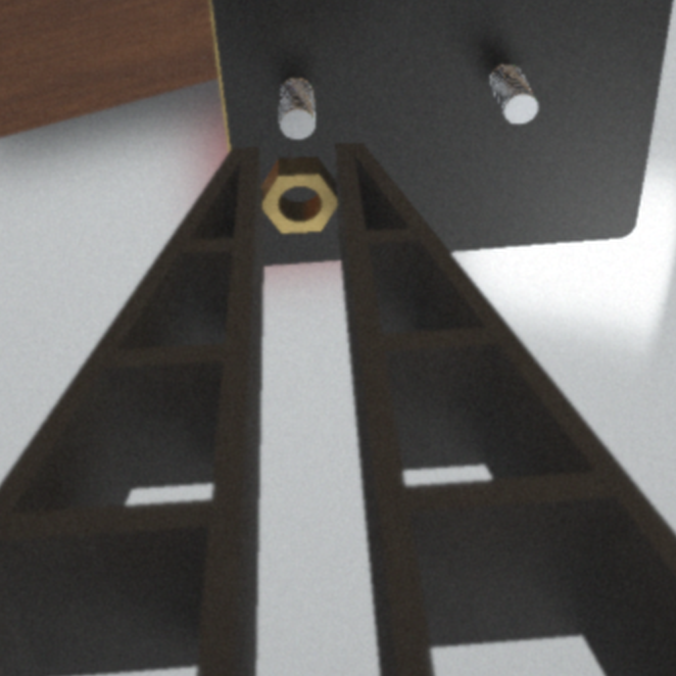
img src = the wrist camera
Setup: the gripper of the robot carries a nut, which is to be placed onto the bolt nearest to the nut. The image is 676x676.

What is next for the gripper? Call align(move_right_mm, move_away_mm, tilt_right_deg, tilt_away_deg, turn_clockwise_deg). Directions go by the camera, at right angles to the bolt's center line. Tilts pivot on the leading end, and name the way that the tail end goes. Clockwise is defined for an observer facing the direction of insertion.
align(0.1, 0.0, 0, 0, 0)
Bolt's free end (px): [297, 124]
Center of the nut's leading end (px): [299, 184]
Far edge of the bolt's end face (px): [298, 140]
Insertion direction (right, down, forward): [-0.07, -0.50, 0.86]
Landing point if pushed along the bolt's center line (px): [297, 124]
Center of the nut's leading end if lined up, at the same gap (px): [300, 184]
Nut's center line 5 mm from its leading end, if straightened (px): [299, 204]
